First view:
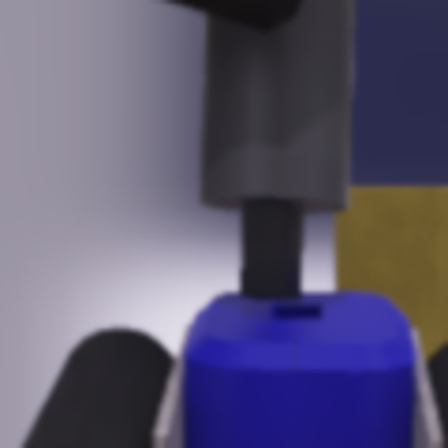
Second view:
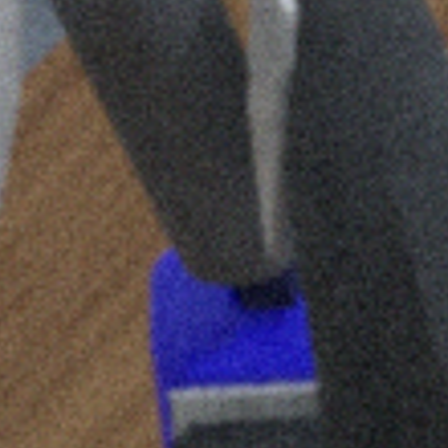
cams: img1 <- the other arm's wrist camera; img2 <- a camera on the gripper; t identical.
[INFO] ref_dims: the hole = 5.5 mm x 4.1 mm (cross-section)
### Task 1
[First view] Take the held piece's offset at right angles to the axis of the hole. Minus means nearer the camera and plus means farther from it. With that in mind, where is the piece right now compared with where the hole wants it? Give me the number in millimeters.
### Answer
-2 mm

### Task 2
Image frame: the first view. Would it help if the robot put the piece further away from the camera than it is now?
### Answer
Yes

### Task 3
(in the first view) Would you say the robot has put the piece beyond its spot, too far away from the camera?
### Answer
No

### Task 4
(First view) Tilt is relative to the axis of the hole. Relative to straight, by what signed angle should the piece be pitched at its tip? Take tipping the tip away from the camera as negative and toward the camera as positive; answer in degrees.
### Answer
-16°

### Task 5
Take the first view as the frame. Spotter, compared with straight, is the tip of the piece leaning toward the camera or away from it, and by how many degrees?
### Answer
Toward the camera, 16°

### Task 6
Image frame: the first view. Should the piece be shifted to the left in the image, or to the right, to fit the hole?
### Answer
It should be shifted to the right.
